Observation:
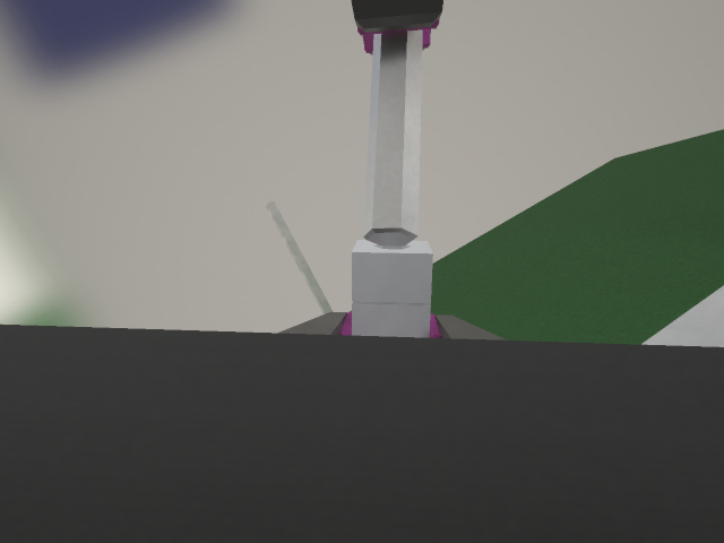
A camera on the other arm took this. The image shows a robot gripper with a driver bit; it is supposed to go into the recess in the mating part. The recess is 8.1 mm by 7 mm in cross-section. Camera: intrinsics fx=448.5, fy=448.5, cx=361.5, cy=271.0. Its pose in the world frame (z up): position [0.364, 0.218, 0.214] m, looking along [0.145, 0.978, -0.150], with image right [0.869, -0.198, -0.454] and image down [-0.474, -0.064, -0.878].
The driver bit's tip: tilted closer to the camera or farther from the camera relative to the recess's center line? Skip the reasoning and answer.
Closer
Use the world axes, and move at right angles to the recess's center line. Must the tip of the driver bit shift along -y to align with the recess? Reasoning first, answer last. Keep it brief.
Move right ≈ 0.4 mm, along [0.85, -0.26, -0.46]
Move farther from the camera ≈ 32.9 mm, along [0.31, 0.95, 0.03]
y: 0.4 × -0.26 + 32.9 × 0.95 = 31.2 mm
Final answer: No
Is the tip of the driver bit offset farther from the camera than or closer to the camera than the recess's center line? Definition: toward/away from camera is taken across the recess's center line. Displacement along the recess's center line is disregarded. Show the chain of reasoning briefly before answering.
Tip at (390, 239), recess at (392, 246)
Gap along the axis ≈ 6.9 mm
Pushed straight in, it lands at (389, 288)
Its miss has a component of 40.8 px closer to the camera
Scale that way ≈ 1.24 px/mm
Offset = 40.8 / 1.24 = 32.9 mm
Final answer: Closer
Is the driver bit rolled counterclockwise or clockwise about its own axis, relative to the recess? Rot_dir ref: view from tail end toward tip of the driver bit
Clockwise
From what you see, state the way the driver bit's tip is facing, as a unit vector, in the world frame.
[-0.54, -0.29, -0.79]
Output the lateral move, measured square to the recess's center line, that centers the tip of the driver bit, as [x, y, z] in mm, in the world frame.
[10.5, 31.2, 0.9]
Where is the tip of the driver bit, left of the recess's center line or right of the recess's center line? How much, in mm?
Left, 0.4 mm
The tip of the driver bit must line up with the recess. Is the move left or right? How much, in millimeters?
Right, 0.4 mm
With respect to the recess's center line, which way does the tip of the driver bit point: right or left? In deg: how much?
Left, 1°
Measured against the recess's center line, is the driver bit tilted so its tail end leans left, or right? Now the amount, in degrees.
Right, 1°
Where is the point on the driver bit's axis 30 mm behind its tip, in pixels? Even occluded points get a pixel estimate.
(397, 53)
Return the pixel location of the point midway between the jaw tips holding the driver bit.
(397, 41)
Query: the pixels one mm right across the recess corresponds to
4.7
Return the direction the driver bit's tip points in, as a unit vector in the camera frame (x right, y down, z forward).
[-0.05, 0.97, -0.25]
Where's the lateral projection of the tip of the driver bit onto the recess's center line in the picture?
(393, 213)
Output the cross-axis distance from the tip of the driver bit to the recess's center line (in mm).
33.0 mm
